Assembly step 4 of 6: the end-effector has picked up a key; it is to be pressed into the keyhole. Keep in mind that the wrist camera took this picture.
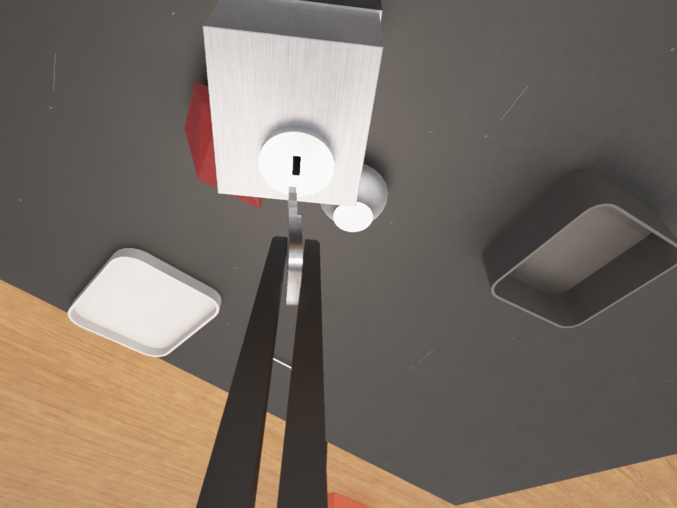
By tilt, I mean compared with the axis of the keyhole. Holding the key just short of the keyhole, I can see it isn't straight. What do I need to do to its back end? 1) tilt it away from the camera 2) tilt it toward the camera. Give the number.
1

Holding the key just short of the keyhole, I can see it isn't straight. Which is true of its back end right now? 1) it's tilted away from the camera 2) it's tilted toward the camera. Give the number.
2

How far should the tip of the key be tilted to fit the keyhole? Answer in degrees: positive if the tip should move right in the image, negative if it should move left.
+5°

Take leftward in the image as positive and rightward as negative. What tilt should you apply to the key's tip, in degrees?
-5°

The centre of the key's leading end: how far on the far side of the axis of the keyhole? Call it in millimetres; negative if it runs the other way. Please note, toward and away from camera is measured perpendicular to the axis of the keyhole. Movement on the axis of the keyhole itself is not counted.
1
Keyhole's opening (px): (296, 165)
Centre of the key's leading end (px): (292, 189)
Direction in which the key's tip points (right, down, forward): [-0.09, -0.66, 0.75]
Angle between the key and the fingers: 15 degrees
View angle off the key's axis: 33 degrees
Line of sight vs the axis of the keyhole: 34 degrees

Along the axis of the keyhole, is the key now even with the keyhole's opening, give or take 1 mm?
No
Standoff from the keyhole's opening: 14 mm
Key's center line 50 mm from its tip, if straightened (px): (276, 292)
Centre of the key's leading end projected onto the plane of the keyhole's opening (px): (295, 168)
